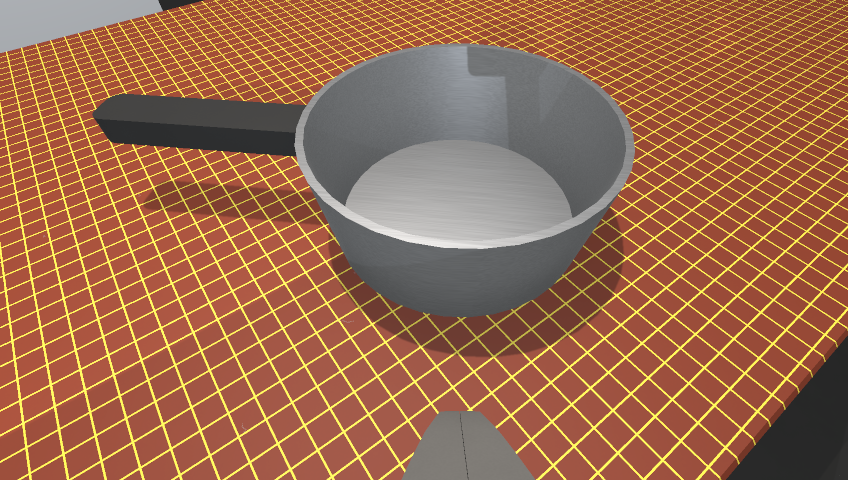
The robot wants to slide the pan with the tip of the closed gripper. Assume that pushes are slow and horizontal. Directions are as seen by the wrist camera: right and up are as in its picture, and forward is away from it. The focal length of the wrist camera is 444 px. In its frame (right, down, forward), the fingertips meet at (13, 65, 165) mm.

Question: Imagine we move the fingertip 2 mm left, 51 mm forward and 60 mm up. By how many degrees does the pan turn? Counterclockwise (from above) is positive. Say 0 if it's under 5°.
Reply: 0

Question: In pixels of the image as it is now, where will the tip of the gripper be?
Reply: (446, 251)

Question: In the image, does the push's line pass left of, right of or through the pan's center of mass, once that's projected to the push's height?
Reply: Through it
